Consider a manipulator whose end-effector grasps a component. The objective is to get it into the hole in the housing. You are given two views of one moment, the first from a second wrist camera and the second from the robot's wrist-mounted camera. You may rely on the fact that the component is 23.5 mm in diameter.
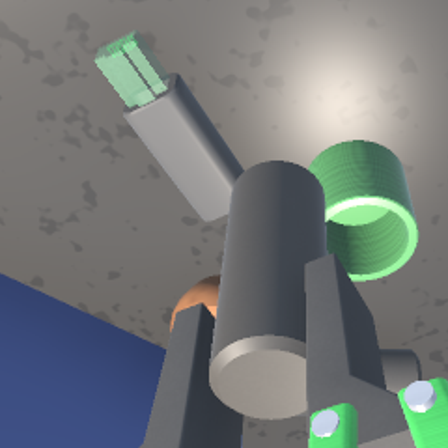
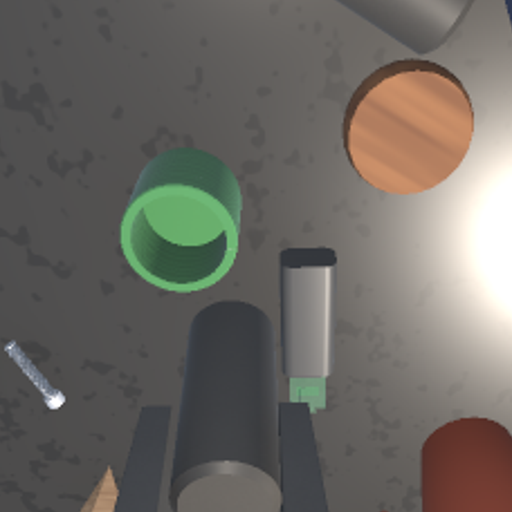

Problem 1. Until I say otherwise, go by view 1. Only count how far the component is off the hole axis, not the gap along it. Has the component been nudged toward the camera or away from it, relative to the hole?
Toward it
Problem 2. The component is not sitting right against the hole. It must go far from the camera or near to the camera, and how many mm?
Far from the camera, by 20 mm.
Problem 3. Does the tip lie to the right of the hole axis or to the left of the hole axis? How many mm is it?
Left, 21 mm
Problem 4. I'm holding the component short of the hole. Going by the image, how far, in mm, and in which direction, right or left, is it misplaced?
21 mm, left
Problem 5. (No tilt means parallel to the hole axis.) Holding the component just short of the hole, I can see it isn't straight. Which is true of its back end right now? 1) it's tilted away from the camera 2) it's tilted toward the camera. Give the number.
2
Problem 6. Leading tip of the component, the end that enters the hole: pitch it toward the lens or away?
Toward the lens
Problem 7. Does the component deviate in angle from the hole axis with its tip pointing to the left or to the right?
Right
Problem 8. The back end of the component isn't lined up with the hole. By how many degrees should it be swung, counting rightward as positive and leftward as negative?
+2.0°
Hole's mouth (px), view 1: (363, 241)
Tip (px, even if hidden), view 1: (278, 196)
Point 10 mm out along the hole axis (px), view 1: (367, 265)
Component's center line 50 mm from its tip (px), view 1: (272, 339)
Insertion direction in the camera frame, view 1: [-0.06, -0.65, 0.76]
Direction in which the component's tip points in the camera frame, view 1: [-0.02, -0.63, 0.78]
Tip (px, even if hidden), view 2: (232, 332)
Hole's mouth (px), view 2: (178, 241)
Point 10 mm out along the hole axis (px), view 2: (174, 259)
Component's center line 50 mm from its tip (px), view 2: (226, 464)
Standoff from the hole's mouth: 3 mm
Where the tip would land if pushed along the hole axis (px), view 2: (232, 326)
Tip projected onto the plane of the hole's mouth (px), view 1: (278, 188)
